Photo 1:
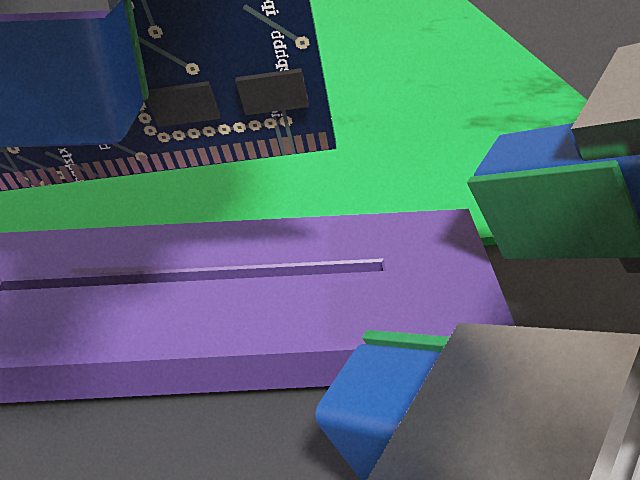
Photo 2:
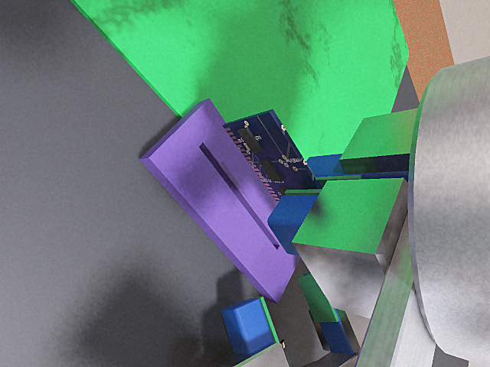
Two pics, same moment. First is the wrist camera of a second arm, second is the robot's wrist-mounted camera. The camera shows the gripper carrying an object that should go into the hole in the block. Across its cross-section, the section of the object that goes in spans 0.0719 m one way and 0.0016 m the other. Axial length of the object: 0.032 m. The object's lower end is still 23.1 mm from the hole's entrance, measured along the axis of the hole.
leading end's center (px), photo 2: (272, 193)
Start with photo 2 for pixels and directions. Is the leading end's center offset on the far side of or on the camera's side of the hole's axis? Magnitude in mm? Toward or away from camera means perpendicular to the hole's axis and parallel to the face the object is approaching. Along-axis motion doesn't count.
5.9 mm to the camera's side
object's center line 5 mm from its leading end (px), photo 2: (279, 194)
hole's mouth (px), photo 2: (244, 202)
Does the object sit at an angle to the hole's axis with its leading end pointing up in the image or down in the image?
up
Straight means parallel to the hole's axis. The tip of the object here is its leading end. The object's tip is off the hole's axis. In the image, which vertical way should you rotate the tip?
Down
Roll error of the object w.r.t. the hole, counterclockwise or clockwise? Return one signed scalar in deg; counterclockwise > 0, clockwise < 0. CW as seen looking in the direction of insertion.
-3
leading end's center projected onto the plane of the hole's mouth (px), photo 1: (152, 279)
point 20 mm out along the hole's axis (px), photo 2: (275, 203)
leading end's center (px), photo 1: (127, 173)
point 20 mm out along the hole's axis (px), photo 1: (173, 183)
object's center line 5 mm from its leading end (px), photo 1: (116, 150)
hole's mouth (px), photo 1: (190, 274)
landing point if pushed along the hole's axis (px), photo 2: (236, 193)
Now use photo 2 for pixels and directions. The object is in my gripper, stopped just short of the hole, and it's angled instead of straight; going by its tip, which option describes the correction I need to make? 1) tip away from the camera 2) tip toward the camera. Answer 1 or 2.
2
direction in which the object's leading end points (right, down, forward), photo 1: [0.16, 0.65, 0.74]
